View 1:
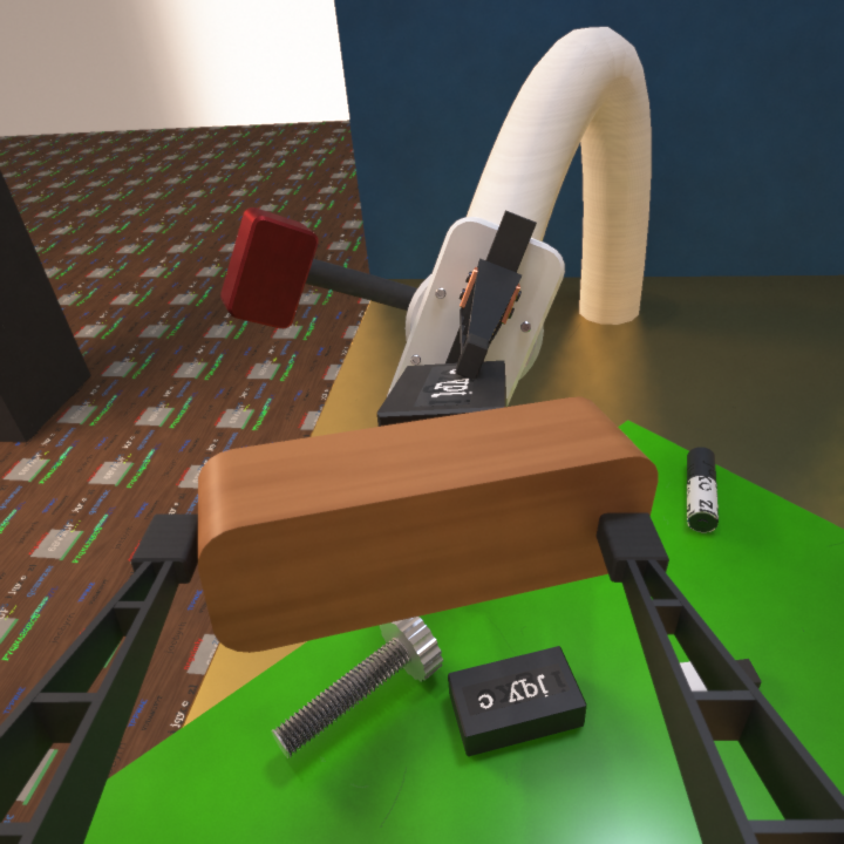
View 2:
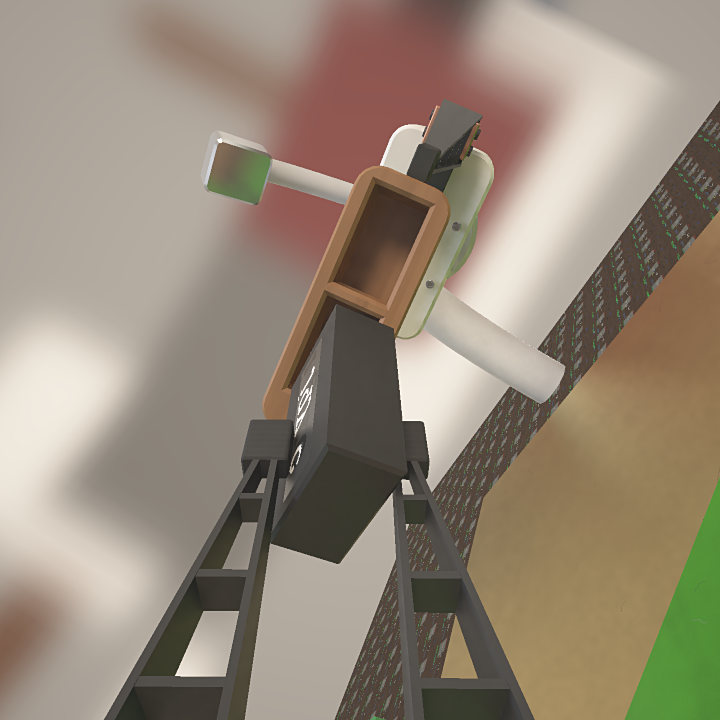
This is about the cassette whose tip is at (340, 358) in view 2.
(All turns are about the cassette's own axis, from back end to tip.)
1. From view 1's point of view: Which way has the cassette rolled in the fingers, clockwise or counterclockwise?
Counterclockwise
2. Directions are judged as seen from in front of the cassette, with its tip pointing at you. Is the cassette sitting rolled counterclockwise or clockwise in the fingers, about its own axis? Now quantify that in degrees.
25° counterclockwise
